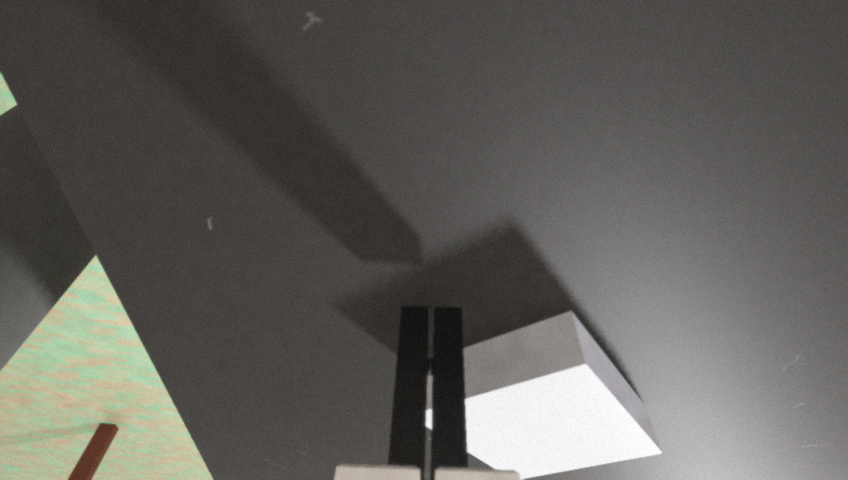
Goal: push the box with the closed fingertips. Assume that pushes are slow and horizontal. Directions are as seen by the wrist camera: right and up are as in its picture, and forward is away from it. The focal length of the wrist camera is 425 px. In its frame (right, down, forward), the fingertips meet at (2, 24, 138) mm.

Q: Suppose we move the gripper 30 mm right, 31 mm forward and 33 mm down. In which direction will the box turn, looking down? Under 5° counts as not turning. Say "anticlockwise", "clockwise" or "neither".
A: neither
